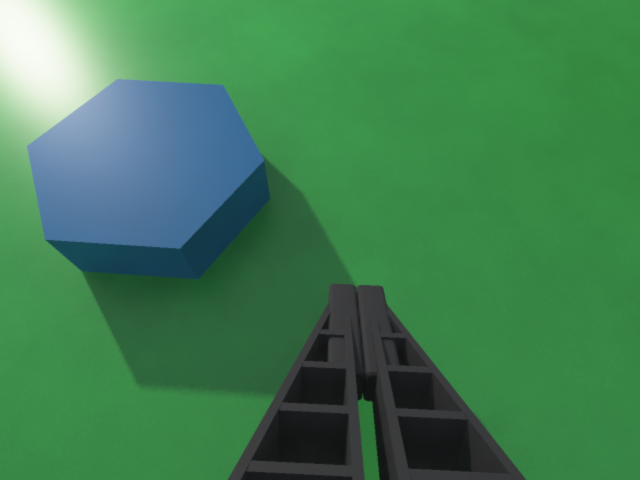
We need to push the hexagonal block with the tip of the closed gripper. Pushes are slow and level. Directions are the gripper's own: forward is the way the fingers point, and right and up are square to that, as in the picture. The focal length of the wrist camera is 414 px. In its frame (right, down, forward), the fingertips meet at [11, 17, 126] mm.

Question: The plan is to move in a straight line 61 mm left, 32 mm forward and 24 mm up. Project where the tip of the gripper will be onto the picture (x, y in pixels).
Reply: [183, 181]

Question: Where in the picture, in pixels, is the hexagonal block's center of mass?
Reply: [155, 173]

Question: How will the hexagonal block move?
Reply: It slides along with almost no turn.

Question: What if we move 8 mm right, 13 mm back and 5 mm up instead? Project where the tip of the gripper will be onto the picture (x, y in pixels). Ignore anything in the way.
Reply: [388, 306]
